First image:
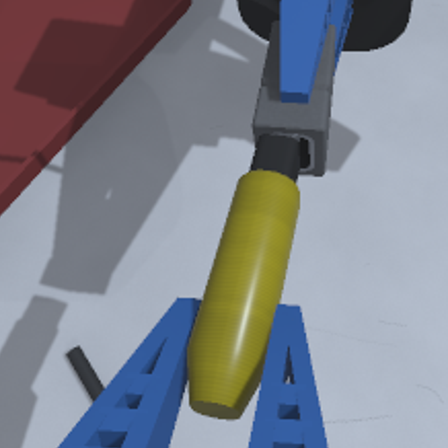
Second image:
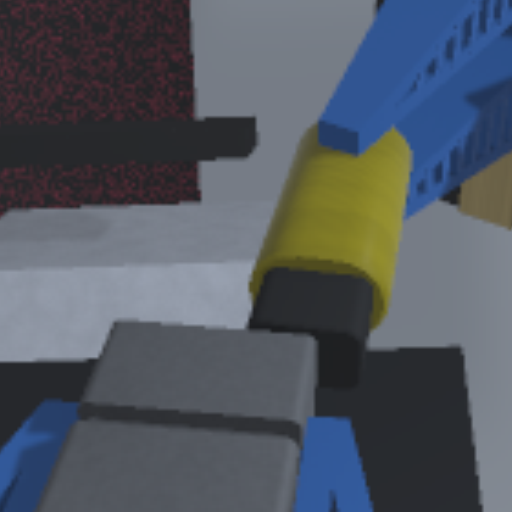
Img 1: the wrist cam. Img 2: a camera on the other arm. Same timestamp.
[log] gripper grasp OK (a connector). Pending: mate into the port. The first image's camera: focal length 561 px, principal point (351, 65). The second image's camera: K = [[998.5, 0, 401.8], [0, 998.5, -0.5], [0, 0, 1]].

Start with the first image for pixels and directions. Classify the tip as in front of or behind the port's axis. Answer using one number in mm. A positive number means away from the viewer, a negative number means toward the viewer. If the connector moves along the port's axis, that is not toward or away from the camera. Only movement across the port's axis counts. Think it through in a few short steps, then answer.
The first image: tip at (280, 152), port at (290, 152)
The second image: tip at (302, 356), port at (216, 381)
Let g be the gap along the axis, d the offset away from the first image's camera, and s the offset to the right in the first image
s ≈ -2.0 mm
In the first image it looks 0.2 mm out along the axis: 0.85 g + 0.53 d + 0.01 s = 0.2
In the second image it looks 7.4 mm across the axis (right is positive): -0.94 d - 0.33 s = 7.4
Solving: g = 4.7 mm, d = -7.2 mm
So: -7.2

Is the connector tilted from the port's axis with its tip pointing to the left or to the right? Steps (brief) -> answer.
Tip at (280, 152)
30 mm back along its center line: (239, 315)
If it were straight, that would be at (253, 319)
The difference has a component of 15.0 px to the left
At about 6.61 px/mm, that's 15.0 / 6.61 = 2.3 mm
Its tail end leans asin(2.3 / 30) = 4° that way, so its tip points to the right
So: right

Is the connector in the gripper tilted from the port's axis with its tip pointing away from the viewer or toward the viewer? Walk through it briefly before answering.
If it were straight, the connector would be seen about 58° from end-on
It's seen about 56° from end-on
Its tail end leans 58 - 56 = 2° toward the viewer, so its tip points away from the viewer
So: away

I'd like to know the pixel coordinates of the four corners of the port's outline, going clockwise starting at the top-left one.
(268, 134), (309, 137), (310, 169), (272, 166)

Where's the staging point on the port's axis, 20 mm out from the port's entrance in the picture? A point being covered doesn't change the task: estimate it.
(276, 247)

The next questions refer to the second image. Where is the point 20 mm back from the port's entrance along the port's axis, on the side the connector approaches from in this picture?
(255, 237)

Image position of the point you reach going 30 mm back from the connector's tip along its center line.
(347, 185)

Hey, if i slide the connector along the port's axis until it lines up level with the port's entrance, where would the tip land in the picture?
(295, 396)

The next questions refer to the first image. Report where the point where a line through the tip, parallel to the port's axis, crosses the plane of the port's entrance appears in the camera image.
(283, 132)
